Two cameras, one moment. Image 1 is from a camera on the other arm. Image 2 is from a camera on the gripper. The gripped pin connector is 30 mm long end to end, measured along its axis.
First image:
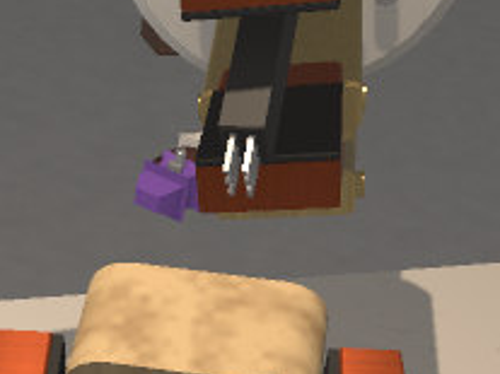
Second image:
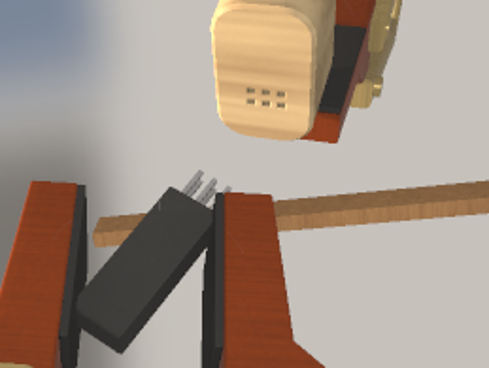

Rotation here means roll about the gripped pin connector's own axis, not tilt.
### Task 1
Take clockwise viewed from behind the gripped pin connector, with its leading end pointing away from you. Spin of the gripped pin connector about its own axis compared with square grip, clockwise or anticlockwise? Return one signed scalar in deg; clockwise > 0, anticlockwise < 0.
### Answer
-3
